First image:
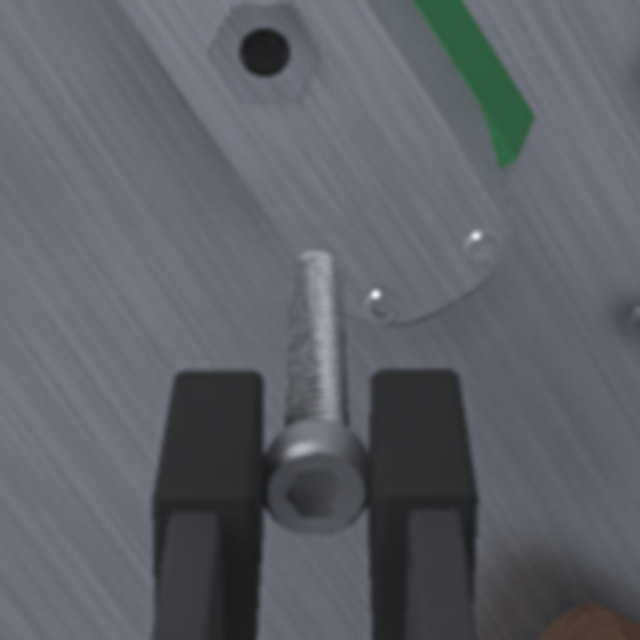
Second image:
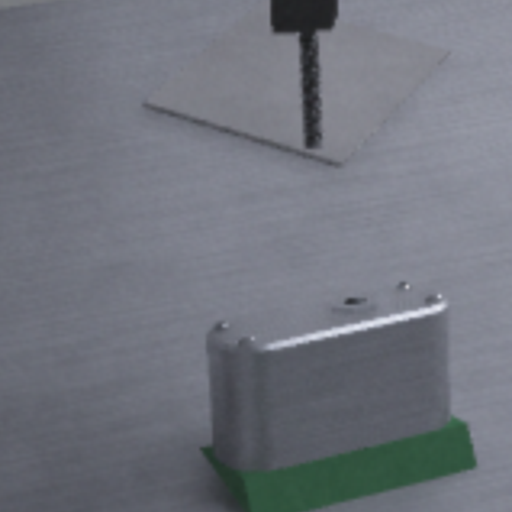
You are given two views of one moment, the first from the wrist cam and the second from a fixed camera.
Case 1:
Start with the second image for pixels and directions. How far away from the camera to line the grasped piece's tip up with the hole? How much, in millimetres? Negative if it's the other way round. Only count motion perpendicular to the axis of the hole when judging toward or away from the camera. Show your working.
The second image: tip at (313, 147), hole at (355, 301)
The first image: tip at (318, 274), hole at (264, 52)
Let g be the gap along the axis, d the offset away from the second image's camera, and s the offset to the right in the second image
s ≈ -8.5 mm
In the second image it looks 37.1 mm out along the axis: 0.96 g + 0.29 d = 37.1
In the first image it looks 7.1 mm across the axis (right is positive): -0.98 d - 0.19 s = 7.1
Solving: g = 40.3 mm, d = -5.6 mm
Answer: 5.6

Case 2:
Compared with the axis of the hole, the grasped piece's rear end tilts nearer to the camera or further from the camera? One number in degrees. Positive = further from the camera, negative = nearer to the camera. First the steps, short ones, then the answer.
If it were straight, the grasped piece would be seen about 78° from end-on
It's seen about 78° from end-on
Its rear end leans 78 - 78 = 0°
Answer: 0
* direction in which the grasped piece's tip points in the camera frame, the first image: [-0.06, -0.29, 0.96]
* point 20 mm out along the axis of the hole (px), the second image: (352, 222)
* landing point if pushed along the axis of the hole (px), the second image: (321, 310)
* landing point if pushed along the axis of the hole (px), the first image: (319, 119)
